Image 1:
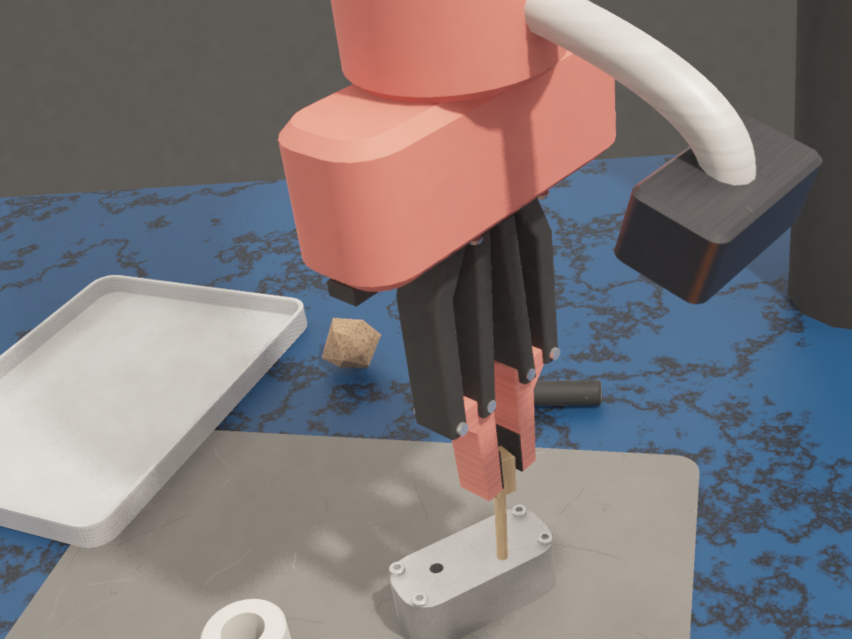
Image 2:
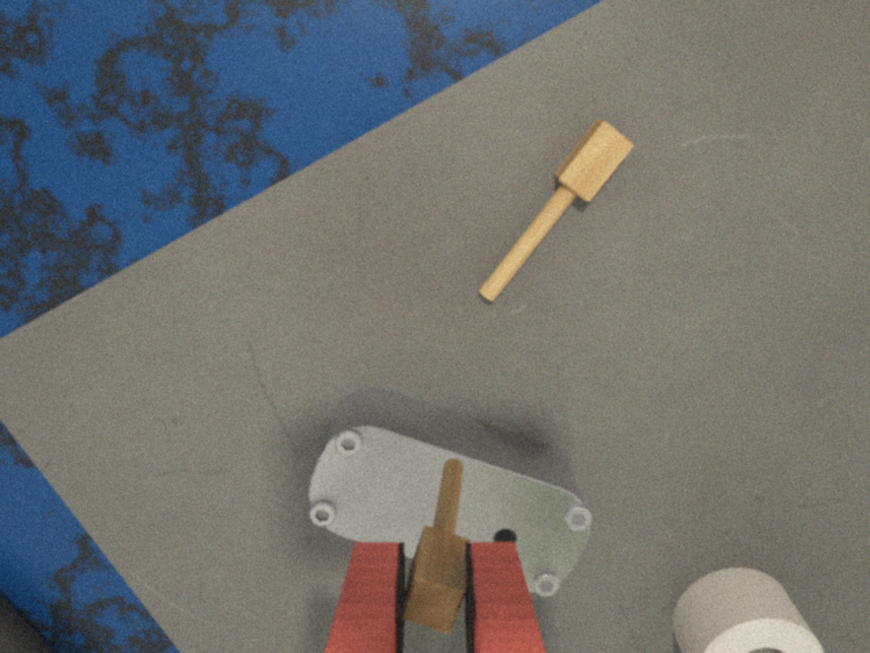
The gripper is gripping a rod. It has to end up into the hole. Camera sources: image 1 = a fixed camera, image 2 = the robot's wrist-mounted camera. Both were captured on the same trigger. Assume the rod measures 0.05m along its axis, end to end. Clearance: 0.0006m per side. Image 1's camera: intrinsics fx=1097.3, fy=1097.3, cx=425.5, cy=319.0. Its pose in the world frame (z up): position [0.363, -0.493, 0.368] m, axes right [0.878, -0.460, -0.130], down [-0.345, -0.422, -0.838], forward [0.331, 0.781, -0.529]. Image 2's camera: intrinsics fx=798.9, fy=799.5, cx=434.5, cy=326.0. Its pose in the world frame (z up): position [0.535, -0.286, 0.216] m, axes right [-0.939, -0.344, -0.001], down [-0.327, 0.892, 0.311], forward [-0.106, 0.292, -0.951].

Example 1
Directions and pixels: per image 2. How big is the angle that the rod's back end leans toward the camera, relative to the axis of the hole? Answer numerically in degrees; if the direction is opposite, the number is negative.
1
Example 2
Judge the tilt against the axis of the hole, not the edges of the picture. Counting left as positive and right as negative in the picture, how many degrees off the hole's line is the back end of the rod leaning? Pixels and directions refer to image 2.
5°
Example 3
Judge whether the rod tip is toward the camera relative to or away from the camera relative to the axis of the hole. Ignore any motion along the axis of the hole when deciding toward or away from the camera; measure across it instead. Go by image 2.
Toward
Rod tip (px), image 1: (502, 556)
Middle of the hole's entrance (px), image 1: (436, 567)
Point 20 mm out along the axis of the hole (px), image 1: (430, 531)
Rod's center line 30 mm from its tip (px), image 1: (500, 496)
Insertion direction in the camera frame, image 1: [0.13, 0.84, 0.53]
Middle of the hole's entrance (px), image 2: (505, 539)
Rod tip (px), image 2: (453, 467)
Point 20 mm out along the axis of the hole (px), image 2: (512, 589)
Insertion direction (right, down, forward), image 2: [0.00, -0.31, 0.95]
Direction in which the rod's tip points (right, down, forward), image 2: [0.09, -0.31, 0.95]
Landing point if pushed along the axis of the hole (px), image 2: (452, 447)
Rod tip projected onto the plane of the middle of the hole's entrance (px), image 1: (504, 574)
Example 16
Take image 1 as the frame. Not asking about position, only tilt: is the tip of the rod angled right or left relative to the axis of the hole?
Left
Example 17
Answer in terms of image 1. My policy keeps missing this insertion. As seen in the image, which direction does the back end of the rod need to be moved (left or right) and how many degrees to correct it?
Left, 4 degrees
